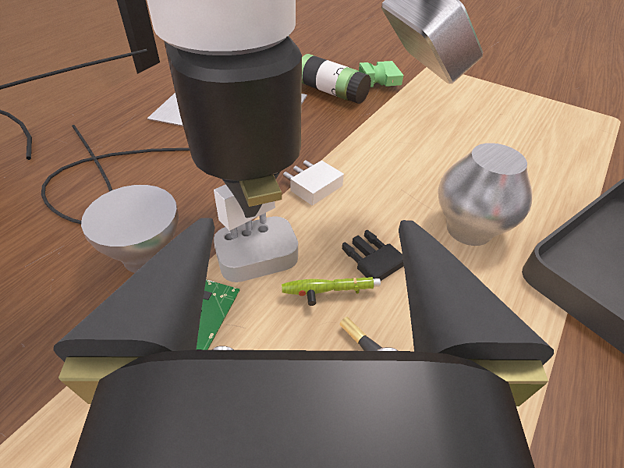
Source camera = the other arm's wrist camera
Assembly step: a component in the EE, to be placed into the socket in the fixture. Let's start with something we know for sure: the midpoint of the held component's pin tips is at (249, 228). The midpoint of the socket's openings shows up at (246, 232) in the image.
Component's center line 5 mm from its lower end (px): (248, 223)
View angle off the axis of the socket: 45°
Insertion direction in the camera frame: [-0.03, 0.70, 0.72]
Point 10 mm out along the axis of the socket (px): (245, 222)
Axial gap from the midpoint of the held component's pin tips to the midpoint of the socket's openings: 3 mm
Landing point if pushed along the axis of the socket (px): (249, 231)

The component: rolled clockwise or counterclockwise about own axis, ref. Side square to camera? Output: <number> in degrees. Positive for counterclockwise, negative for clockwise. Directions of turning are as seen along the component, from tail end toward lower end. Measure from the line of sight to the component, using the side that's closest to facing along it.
30

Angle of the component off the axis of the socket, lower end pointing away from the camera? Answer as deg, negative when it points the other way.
-2

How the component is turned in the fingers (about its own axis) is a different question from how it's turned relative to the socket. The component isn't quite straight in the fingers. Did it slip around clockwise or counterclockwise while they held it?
It slipped around counterclockwise, 20 degrees.

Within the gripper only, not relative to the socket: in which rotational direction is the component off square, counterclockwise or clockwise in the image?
Counterclockwise

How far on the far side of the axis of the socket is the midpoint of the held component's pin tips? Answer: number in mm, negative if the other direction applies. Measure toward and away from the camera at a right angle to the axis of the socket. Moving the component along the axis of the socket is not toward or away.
0

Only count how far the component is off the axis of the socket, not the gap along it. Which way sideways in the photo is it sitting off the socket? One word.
right

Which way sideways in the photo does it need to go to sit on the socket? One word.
left

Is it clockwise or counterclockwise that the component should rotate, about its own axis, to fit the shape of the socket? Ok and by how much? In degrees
20° clockwise

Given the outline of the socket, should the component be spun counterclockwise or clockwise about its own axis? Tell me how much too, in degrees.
20° clockwise
